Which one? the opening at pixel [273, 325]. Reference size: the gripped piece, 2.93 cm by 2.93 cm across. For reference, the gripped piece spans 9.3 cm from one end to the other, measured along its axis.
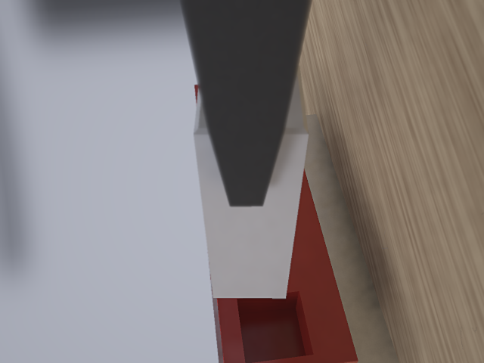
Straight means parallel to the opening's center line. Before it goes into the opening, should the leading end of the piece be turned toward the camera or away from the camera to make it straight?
away
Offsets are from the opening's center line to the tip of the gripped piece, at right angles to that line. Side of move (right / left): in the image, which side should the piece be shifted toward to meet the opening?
Right
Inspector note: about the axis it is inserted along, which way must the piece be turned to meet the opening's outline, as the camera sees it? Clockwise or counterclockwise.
counterclockwise
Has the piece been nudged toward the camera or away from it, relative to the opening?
Away from it
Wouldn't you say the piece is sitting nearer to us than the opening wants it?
No
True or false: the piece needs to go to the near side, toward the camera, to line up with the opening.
True
